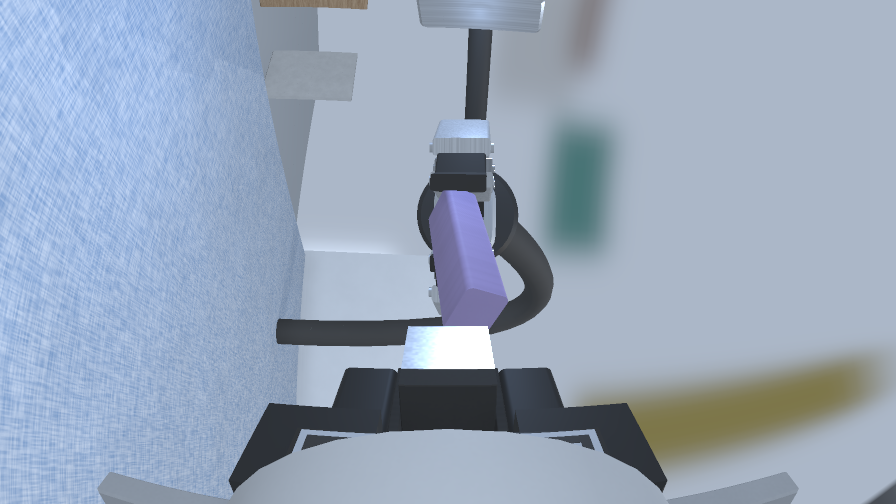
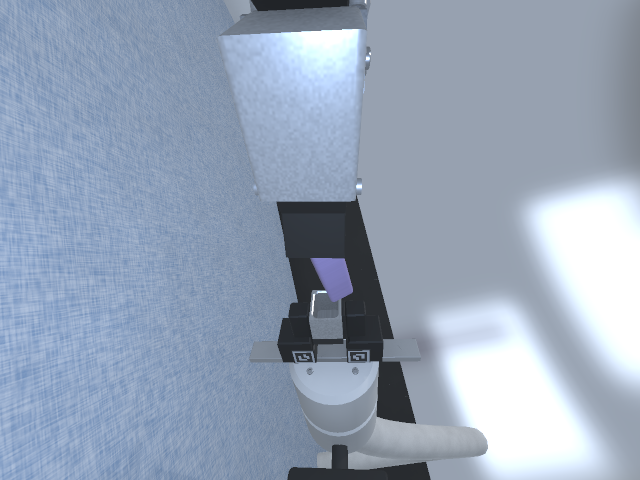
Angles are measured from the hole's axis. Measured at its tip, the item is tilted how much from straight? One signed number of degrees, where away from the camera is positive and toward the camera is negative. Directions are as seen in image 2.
+17°
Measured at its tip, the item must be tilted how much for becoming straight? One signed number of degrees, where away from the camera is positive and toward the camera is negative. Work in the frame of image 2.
-17°
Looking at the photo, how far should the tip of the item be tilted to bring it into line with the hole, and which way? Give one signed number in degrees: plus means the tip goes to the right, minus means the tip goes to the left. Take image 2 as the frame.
-8°
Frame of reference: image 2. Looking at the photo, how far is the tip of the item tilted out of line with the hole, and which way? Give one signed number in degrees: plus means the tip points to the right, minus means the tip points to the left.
8°
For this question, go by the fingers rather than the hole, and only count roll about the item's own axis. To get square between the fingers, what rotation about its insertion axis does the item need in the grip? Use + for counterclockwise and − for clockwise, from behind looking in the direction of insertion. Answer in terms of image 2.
-21°
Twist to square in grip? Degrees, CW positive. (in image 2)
+21°
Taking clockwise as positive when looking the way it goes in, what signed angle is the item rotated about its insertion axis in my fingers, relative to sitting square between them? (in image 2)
-21°
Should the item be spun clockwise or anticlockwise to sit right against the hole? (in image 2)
clockwise
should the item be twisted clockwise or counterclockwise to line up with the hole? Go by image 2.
clockwise
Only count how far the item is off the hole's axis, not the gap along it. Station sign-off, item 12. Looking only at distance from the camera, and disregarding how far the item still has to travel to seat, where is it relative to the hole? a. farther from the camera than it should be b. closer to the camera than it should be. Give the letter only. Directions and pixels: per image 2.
b
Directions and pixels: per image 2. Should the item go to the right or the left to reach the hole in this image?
The left
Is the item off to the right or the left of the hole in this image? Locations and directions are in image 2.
The right
